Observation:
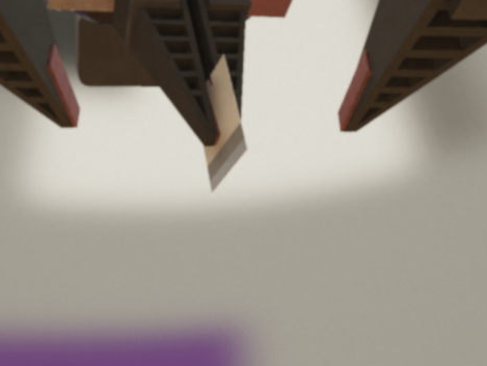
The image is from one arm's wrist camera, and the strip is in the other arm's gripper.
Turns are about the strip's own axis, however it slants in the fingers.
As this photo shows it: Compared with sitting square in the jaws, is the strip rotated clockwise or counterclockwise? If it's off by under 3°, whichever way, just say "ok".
Clockwise

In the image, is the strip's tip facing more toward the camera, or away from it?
Toward
